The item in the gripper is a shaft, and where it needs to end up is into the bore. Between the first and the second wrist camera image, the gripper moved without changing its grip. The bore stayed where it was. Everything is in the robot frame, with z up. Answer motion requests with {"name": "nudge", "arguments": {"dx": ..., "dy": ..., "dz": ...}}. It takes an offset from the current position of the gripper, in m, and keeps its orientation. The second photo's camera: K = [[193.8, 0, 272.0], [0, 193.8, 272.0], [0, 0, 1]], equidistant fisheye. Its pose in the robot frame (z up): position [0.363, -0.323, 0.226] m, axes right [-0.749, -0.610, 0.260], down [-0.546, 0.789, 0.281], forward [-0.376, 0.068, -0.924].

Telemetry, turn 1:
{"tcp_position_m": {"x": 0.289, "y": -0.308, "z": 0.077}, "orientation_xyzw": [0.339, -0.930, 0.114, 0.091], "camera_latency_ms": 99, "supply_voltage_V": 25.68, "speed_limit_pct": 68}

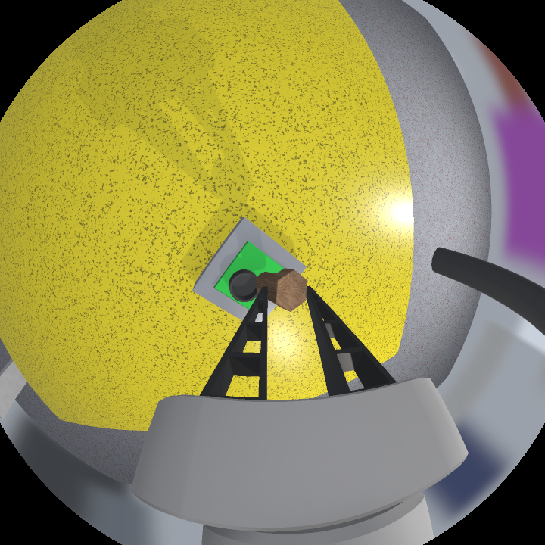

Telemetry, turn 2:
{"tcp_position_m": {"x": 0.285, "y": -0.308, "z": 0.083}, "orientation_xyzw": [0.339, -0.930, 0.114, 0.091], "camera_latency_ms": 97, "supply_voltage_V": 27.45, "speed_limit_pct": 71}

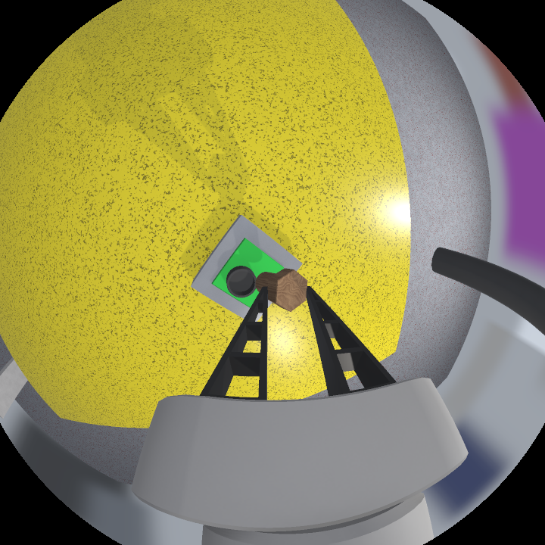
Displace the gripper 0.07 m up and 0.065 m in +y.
{"name": "nudge", "arguments": {"dx": 0.000, "dy": 0.065, "dz": 0.070}}
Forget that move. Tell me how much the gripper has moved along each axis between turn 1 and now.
{"x": -0.004, "y": 0.000, "z": 0.006}
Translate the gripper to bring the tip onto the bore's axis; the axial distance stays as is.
{"name": "nudge", "arguments": {"dx": 0.015, "dy": 0.016, "dz": 0.000}}
